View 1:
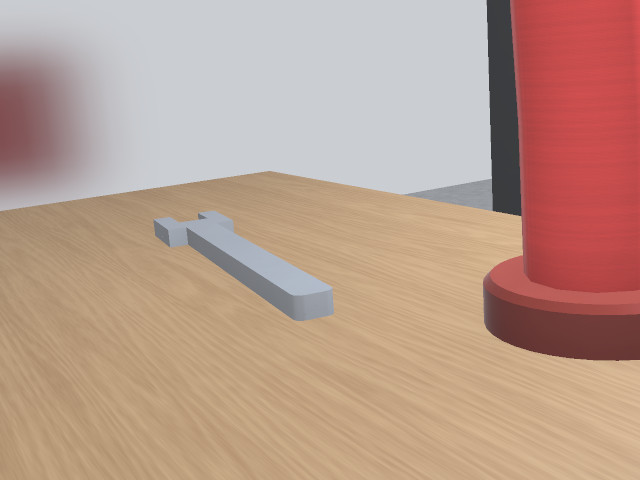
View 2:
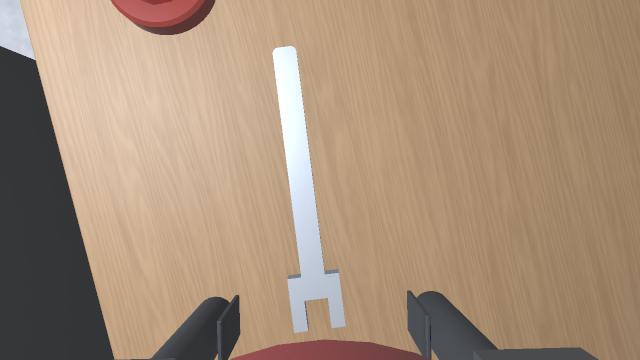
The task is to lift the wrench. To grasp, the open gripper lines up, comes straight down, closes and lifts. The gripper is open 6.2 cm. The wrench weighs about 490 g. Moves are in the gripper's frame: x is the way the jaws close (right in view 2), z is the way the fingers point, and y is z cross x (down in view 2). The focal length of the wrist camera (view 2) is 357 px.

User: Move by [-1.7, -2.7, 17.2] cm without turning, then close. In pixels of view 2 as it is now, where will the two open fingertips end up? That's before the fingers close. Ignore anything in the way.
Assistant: [263, 204] and [336, 202]

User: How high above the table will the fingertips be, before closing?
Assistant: 0.6 cm

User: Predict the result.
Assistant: It's held firmly, and lifts cleanly.
